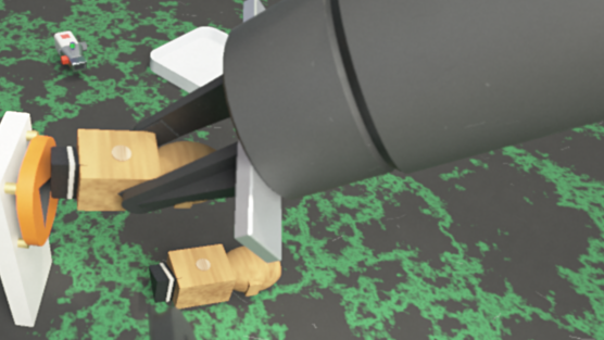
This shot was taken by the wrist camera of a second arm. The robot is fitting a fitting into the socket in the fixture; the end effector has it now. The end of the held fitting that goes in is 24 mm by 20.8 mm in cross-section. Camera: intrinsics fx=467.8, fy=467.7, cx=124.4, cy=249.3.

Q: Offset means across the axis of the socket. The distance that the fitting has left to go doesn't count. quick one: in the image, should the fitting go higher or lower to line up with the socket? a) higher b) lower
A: b

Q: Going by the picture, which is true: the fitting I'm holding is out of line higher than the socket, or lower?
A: higher

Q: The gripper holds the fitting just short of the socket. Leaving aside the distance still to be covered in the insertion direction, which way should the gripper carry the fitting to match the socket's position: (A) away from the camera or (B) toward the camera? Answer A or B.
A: A

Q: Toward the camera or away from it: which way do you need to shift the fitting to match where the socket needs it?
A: Away

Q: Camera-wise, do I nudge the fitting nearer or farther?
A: farther

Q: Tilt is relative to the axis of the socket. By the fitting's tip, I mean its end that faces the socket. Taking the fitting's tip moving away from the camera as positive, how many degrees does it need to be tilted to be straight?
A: 14°

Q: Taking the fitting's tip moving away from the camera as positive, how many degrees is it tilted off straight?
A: -14°

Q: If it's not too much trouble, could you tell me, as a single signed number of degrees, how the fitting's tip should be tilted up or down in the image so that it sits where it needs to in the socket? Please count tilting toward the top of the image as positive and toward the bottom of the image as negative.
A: +6°
